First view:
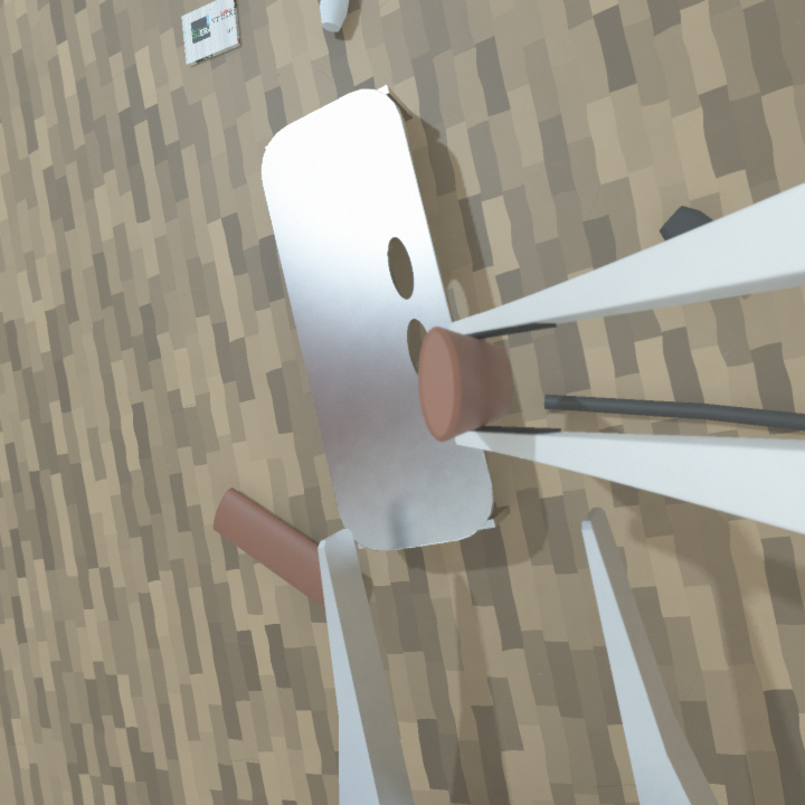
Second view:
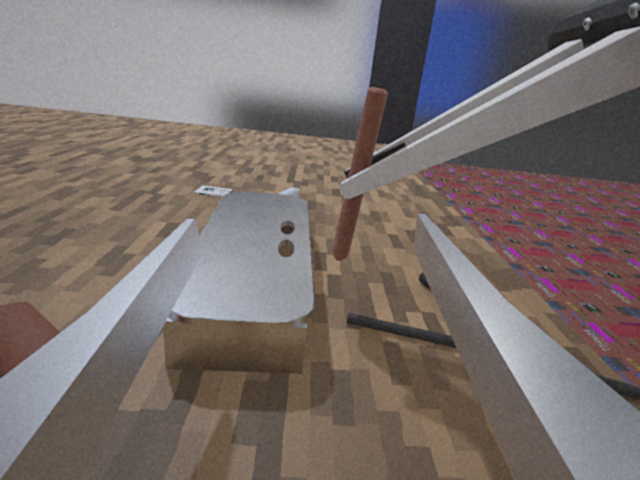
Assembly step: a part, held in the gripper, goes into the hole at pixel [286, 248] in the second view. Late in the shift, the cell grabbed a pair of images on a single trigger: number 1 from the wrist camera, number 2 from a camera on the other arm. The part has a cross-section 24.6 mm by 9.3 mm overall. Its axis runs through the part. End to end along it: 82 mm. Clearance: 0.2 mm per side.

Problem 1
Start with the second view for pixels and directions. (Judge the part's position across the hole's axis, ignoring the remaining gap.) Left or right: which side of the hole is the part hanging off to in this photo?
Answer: right

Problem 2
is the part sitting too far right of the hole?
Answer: yes

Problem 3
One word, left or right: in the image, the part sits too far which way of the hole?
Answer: right

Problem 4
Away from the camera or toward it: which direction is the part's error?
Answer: Toward the camera.

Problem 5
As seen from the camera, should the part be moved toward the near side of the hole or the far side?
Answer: far

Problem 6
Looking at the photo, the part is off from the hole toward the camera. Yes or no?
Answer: Yes

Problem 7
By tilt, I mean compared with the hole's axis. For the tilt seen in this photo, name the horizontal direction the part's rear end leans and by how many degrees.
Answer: Right, 5°

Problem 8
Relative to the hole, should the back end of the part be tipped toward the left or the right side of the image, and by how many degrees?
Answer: Toward the left side, 5 degrees

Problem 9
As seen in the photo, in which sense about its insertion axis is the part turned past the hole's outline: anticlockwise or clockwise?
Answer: clockwise
